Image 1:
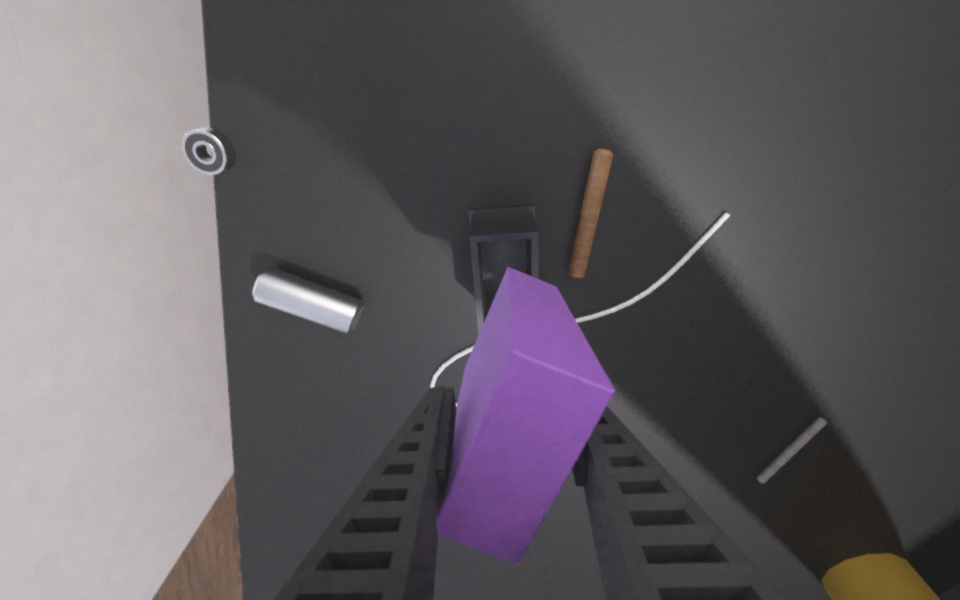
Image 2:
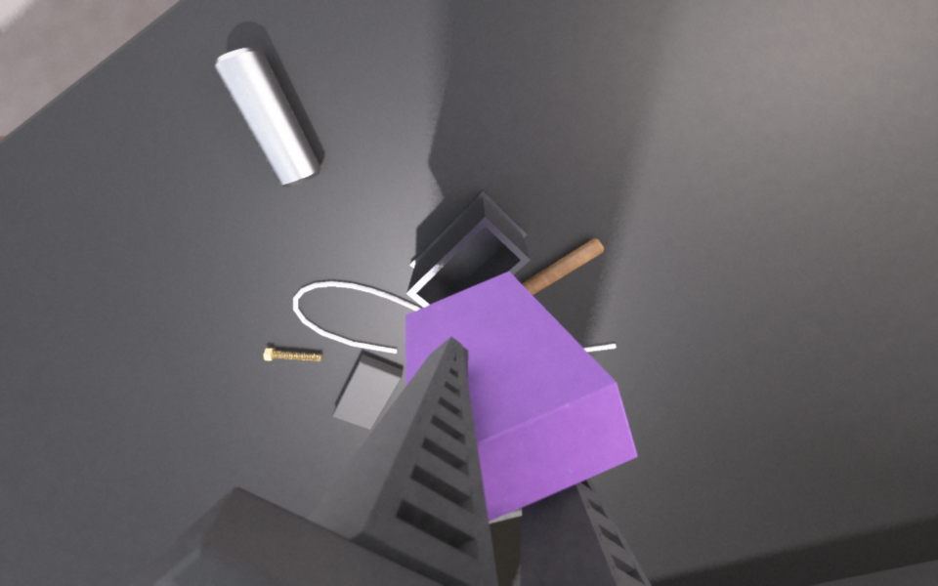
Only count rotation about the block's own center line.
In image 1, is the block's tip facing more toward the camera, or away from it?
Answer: away

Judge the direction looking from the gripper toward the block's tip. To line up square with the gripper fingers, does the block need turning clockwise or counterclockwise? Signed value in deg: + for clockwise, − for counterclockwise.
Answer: -26
